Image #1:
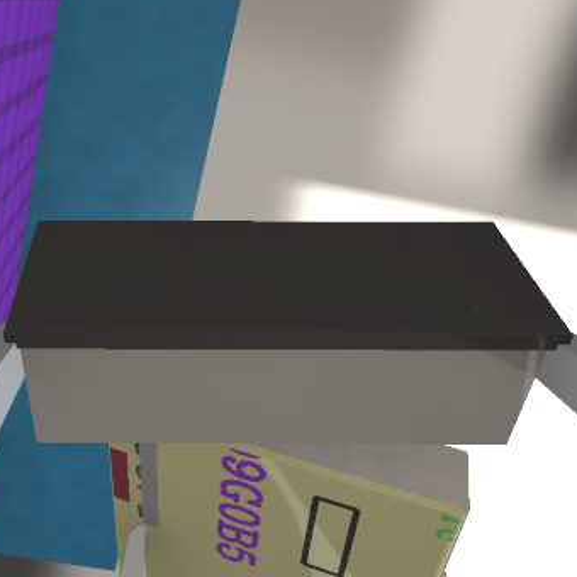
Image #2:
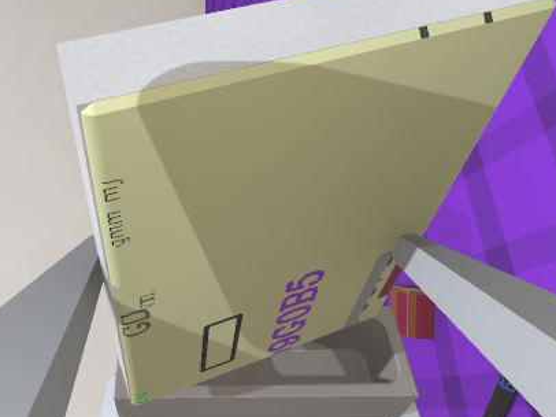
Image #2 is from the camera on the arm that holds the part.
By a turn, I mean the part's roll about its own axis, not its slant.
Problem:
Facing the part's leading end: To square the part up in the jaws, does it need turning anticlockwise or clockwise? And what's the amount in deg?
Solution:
Anticlockwise, 19°
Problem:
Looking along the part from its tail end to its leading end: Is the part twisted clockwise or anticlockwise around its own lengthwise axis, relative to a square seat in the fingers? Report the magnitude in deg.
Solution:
Anticlockwise, 19°
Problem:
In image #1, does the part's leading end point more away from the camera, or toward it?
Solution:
Toward
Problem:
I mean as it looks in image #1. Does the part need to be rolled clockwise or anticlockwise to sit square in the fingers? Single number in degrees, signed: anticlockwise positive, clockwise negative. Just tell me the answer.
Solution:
19
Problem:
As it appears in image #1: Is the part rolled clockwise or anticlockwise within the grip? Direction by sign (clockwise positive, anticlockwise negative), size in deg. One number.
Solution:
19
